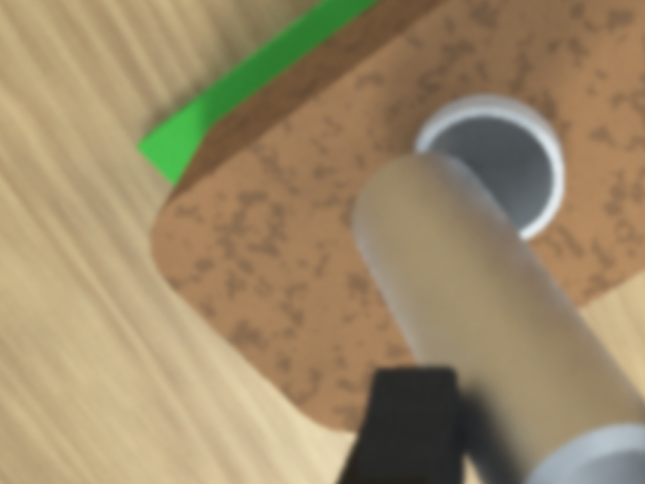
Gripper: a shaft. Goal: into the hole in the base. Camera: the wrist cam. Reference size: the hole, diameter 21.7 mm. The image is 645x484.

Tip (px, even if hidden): (416, 211)
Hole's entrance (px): (487, 179)
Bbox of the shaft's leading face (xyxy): [361, 158, 470, 261]
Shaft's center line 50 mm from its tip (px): (526, 385)
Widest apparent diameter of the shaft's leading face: 113 px
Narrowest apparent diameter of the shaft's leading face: 98 px
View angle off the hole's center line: 26 degrees
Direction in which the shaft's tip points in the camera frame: [-0.37, -0.54, 0.76]
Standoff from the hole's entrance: 7 mm
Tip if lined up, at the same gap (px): (485, 198)
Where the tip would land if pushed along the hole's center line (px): (420, 192)
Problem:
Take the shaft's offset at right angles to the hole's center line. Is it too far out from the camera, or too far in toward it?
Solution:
Too far out from the camera, 4 mm.
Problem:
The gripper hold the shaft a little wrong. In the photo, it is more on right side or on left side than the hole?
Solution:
Left side
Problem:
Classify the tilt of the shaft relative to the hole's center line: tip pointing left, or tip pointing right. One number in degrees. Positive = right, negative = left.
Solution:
-21
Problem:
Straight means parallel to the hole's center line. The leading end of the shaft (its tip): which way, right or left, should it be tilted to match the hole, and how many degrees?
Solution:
Right, 21°
